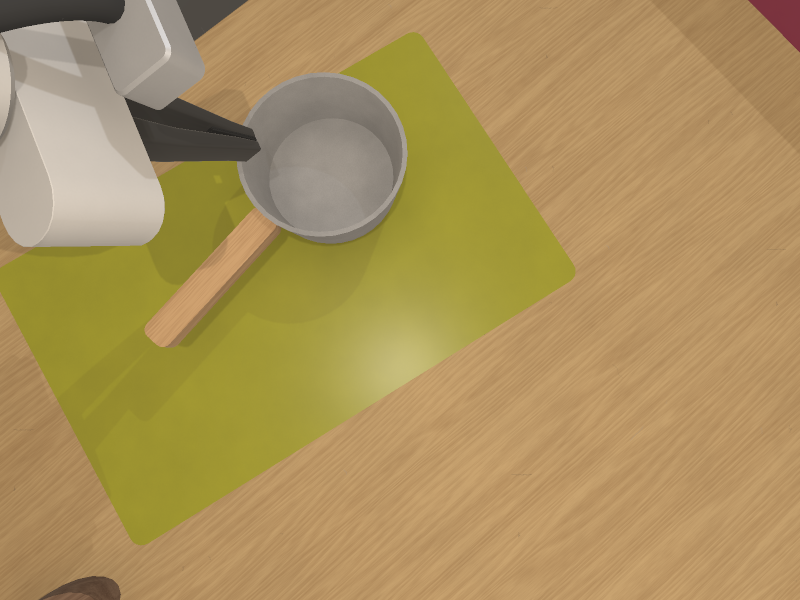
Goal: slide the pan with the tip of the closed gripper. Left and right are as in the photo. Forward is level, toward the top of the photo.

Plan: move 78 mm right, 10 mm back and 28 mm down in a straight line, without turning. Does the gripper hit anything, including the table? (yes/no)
no
